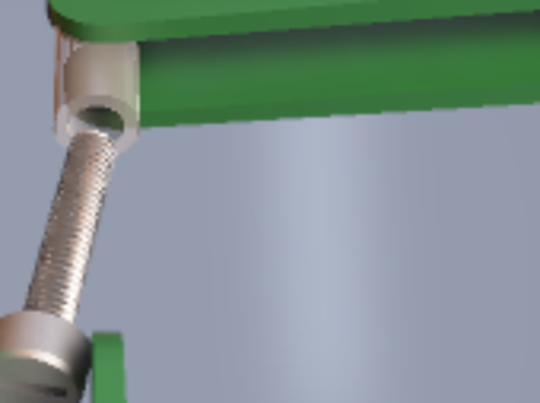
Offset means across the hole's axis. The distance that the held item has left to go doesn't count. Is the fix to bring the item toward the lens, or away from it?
Away from the lens, 4.0 mm.
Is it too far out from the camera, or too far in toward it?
Too far in toward the camera, 4.0 mm.
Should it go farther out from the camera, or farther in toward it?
Farther out from the camera, 4.0 mm.
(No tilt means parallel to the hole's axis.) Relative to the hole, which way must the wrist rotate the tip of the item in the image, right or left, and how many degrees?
Left, 10 degrees
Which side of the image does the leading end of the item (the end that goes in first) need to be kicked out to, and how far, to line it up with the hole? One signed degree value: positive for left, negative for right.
10°
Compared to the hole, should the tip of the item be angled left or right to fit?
Left.
